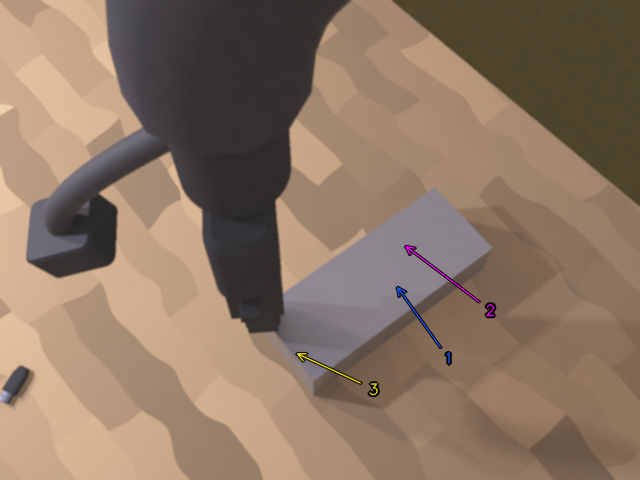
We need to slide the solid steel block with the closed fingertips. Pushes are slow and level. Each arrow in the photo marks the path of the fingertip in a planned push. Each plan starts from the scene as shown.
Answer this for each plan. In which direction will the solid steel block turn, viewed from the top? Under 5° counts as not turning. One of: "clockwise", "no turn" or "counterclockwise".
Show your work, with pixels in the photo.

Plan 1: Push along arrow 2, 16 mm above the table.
Center of mass: [375, 288]
Path: [479, 301] to [406, 246]
Looking along the push, its line passes 40 mm right of the center of mass.
Pushing on the right turns it counterclockwise.
Answer: counterclockwise

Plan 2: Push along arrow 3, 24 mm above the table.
Center of mass: [375, 288]
Path: [360, 383] to [297, 353]
Looking along the push, its line passes 68 mm left of the center of mass.
Pushing on the left turns it clockwise.
Answer: clockwise
